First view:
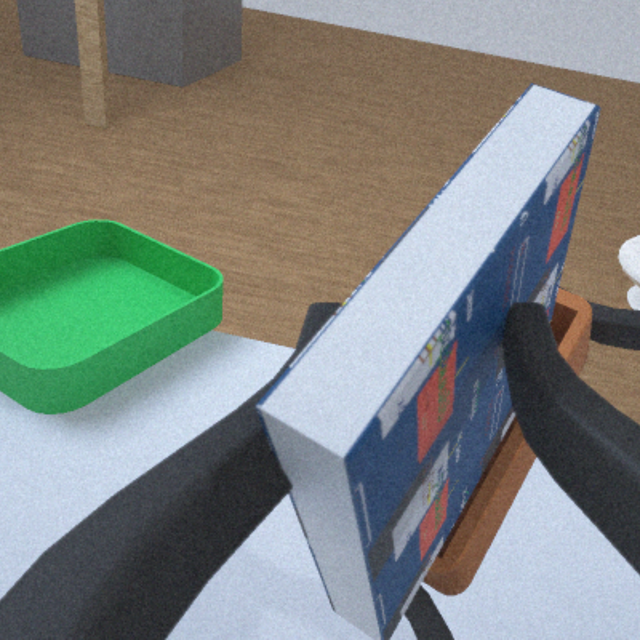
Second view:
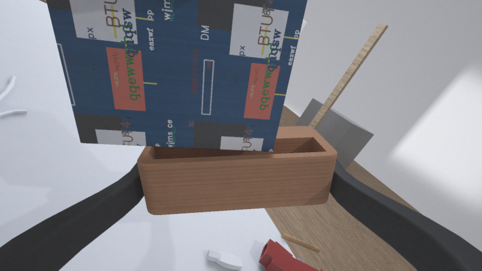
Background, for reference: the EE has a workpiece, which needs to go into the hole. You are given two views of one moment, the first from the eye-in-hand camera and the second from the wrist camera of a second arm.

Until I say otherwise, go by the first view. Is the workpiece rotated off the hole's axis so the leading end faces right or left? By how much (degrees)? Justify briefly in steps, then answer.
Leading end at (448, 478)
50 mm back along its center line: (453, 388)
If it were straight, that would be at (425, 400)
The difference has a component of 29.9 px right
At about 4.44 px/mm, that's 29.9 / 4.44 = 6.7 mm
Its back end leans asin(6.7 / 50) = 8° that way, so its leading end points left
So: left, 8 degrees
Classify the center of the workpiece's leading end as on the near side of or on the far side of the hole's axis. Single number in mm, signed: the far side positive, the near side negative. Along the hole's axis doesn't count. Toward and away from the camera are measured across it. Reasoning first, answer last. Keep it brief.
The first view: leading end at (448, 478), hole at (492, 409)
The second view: leading end at (184, 140), hole at (237, 147)
Let g be the gap along the axis, d the offset away from the first view's camera, and s the offset to the right in the first view
s ≈ -16.6 mm
In the first view it looks -17.4 mm out along the axis: 0.42 g + 0.9 d + 0.08 s = -17.4
In the second view it looks 3.6 mm out along the axis: 0.89 g + 0.33 d - 0.32 s = 3.6
Solving: g = 5.7 mm, d = -20.5 mm
So: -20.5
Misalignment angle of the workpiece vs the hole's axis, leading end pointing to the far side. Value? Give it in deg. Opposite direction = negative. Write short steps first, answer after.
If it were straight, the workpiece would be seen about 20° from end-on
It's seen about 23° from end-on
Its back end leans 23 - 20 = 3° to the far side, so its leading end points to the near side
So: -3
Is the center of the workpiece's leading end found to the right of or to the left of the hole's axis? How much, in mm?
left, 16.6 mm
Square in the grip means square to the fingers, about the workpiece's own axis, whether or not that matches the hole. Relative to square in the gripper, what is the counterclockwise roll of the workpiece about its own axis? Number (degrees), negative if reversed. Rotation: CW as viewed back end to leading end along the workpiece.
-31
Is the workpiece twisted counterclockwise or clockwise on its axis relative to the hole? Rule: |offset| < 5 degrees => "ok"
ok
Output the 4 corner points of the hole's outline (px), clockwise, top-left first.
(531, 291), (578, 311), (441, 559), (388, 526)
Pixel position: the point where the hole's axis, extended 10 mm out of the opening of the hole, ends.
(490, 394)
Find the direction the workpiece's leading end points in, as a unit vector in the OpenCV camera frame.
[-0.02, 0.67, 0.74]
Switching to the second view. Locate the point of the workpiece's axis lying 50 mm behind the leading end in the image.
(185, 30)
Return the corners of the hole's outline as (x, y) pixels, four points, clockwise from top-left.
(153, 143), (313, 137), (326, 151), (144, 159)
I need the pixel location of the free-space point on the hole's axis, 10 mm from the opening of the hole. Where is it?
(237, 129)
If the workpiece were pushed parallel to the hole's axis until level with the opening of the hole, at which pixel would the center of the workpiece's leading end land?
(185, 150)
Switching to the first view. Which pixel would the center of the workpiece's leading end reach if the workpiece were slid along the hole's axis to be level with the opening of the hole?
(450, 485)
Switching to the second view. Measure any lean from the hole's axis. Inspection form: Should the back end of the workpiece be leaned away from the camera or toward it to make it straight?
The back end should be leaned 5° away from the camera.
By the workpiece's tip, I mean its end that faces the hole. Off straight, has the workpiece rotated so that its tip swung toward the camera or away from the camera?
Away from the camera
